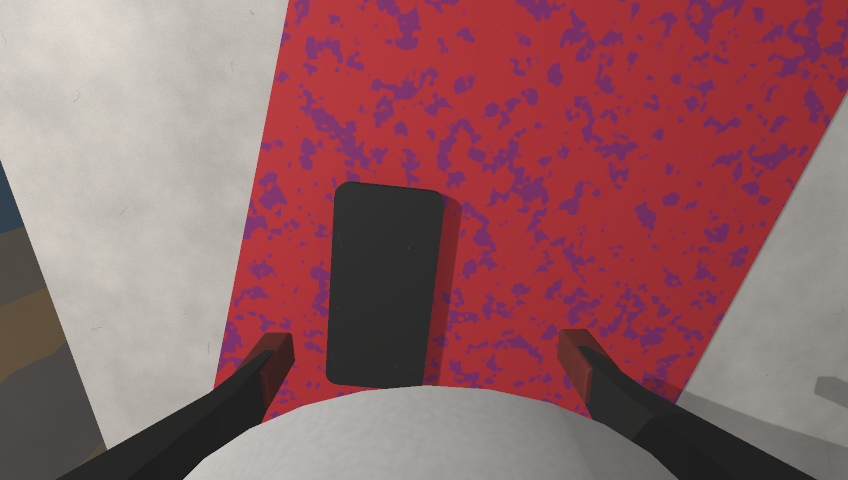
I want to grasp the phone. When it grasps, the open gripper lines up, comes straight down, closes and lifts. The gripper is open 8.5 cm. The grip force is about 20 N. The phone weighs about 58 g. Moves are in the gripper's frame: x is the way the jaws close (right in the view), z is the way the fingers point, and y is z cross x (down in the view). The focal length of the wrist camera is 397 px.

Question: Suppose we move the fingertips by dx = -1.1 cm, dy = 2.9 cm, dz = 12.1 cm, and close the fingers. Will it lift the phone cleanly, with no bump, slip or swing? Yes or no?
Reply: No

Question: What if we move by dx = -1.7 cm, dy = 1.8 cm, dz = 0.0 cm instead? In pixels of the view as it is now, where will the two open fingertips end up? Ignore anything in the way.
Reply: [248, 395] and [502, 391]

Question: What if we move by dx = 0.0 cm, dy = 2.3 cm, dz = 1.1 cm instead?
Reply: [309, 388] and [543, 385]

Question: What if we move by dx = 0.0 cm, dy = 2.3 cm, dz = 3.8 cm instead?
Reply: [327, 349] and [524, 346]
